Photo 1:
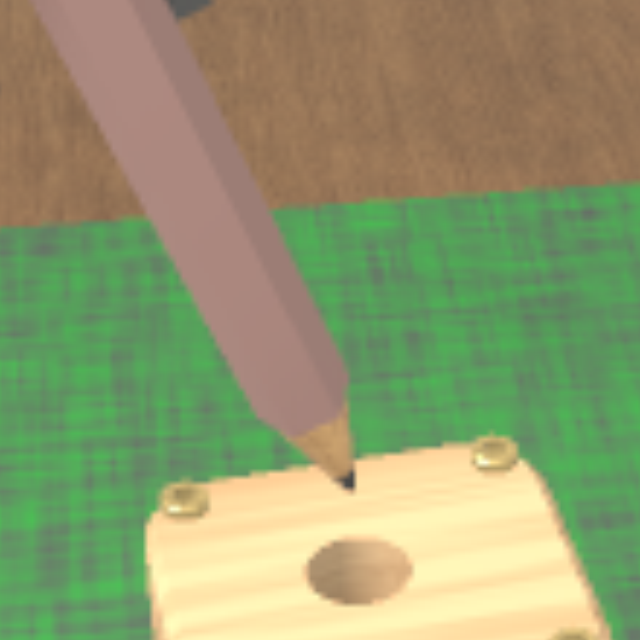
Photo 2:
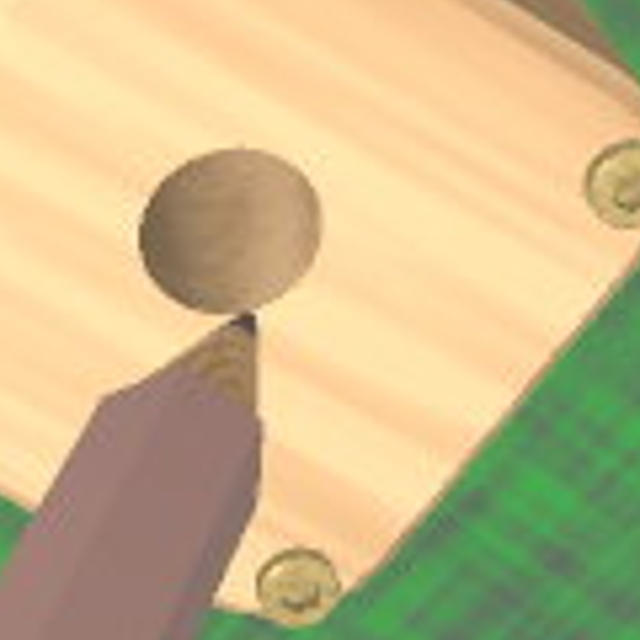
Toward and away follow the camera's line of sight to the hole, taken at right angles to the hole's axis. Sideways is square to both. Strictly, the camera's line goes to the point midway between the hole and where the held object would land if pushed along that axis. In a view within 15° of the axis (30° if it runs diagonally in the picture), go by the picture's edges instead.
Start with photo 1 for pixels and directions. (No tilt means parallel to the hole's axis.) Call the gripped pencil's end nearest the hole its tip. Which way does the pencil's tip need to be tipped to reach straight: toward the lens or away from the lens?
Toward the lens, by 15°.
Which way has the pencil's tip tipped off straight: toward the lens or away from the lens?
Away from the lens, by 15°.
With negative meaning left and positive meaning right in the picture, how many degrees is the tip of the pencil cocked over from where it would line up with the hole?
16°
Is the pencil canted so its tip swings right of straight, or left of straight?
Right
